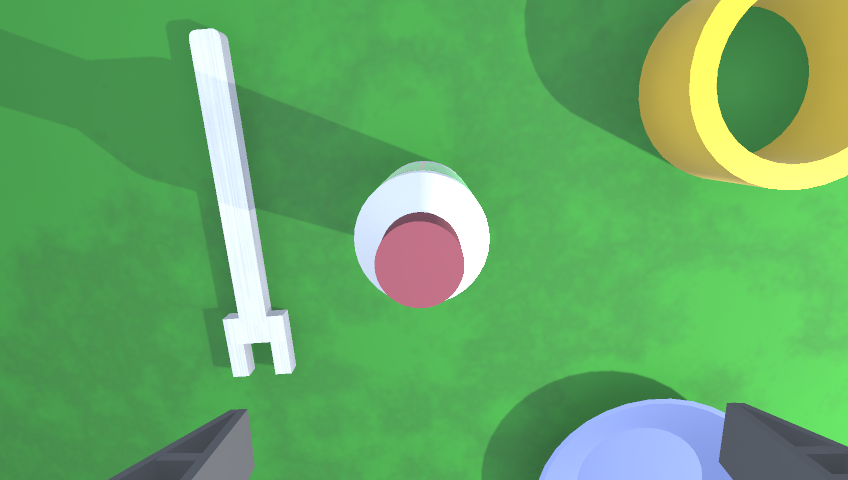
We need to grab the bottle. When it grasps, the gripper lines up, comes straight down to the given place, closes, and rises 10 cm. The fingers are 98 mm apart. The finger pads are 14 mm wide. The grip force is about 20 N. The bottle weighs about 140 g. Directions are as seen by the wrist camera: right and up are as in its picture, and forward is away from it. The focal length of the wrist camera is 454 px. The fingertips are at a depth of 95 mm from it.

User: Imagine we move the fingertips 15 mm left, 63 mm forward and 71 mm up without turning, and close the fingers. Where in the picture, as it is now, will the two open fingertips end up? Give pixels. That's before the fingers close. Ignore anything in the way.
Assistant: (276, 156) and (557, 149)

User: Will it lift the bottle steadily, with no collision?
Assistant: No.
